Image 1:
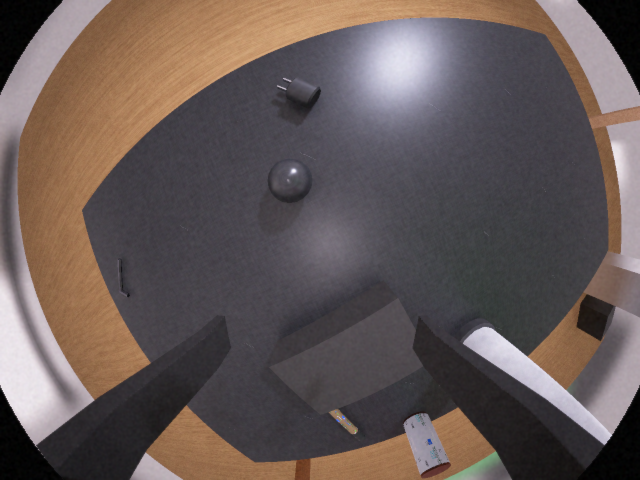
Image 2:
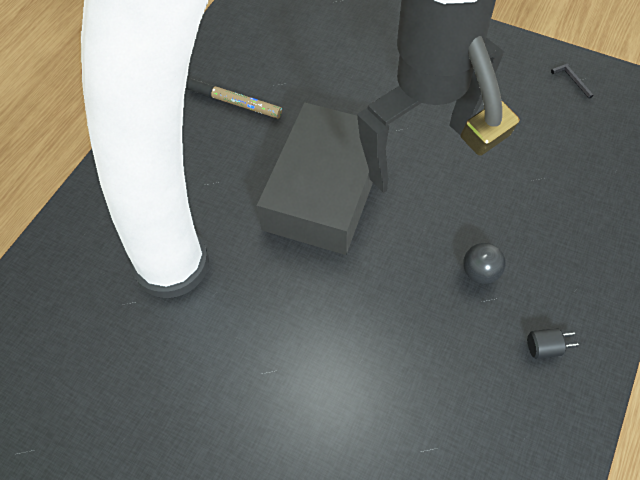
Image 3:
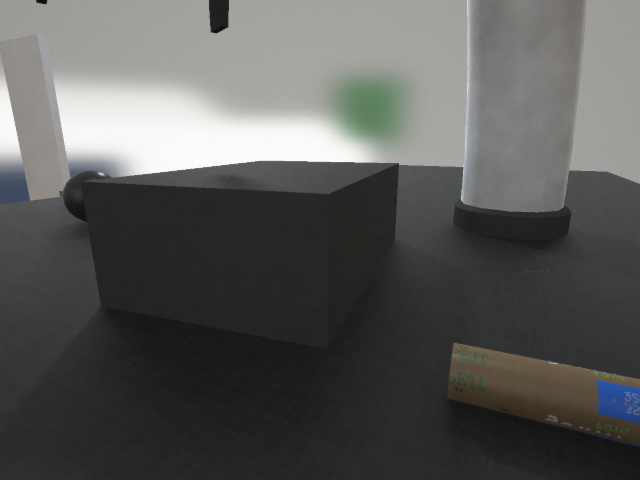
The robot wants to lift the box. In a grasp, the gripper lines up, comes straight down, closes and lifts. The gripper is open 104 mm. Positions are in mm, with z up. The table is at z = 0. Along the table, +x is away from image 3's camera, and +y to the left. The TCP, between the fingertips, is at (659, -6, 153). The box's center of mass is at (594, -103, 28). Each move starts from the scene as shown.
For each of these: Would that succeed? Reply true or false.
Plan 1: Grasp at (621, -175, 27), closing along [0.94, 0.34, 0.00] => false
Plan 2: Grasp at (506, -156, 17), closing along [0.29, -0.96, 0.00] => false
